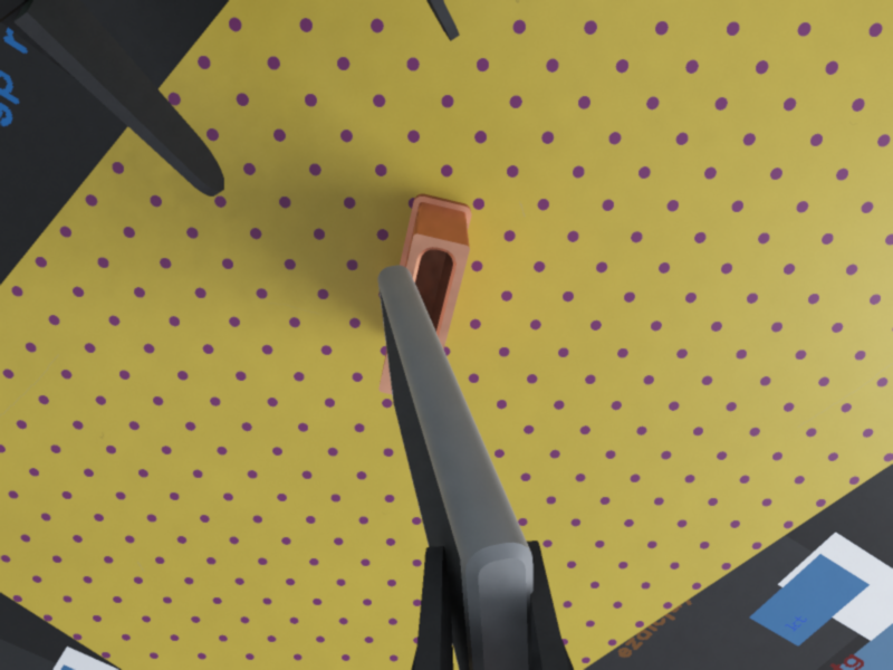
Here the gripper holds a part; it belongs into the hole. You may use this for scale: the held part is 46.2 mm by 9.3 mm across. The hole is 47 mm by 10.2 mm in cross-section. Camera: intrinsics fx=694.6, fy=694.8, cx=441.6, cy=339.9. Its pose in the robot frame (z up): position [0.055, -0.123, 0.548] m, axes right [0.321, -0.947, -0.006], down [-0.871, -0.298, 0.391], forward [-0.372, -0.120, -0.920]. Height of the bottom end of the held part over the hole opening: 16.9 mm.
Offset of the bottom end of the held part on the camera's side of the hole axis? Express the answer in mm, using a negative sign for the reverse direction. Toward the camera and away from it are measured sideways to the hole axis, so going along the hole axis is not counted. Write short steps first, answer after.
Tip at (401, 339), hole at (422, 322)
Gap along the axis ≈ 16.9 mm
Pushed straight in, it lands at (404, 318)
Its miss has a component of 1.9 px closer to the camera
Scale that way ≈ 2.98 px/mm
Offset = 1.9 / 2.98 = 0.6 mm
Final answer: 0.6

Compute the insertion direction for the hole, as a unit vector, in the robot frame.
[0.00, 0.00, -1.00]

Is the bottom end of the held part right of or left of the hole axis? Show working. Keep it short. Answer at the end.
Tip at (401, 339), hole at (422, 322)
Gap along the axis ≈ 16.9 mm
Pushed straight in, it lands at (404, 318)
Its miss has a component of 18.4 px left
Scale that way ≈ 3.2 px/mm
Offset = 18.4 / 3.2 = 5.7 mm
Final answer: left

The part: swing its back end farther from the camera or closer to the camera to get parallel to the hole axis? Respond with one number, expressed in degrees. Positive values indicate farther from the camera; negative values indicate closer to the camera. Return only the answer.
-1

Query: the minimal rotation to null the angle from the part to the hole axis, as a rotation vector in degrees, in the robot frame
[-11, -1, 0]

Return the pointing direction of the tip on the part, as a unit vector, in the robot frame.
[-0.02, 0.20, -0.98]

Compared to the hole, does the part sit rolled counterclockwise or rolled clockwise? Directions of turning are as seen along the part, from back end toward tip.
counterclockwise

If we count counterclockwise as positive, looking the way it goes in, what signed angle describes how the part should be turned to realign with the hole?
-18°

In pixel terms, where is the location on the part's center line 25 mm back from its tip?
(414, 380)

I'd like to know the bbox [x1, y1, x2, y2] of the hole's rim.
[391, 247, 456, 390]

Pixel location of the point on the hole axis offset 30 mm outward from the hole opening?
(418, 362)

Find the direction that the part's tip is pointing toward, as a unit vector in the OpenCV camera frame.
[-0.19, -0.43, 0.89]

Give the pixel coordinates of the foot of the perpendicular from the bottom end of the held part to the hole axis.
(420, 343)

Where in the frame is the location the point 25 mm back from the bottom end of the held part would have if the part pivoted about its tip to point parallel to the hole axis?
(395, 377)
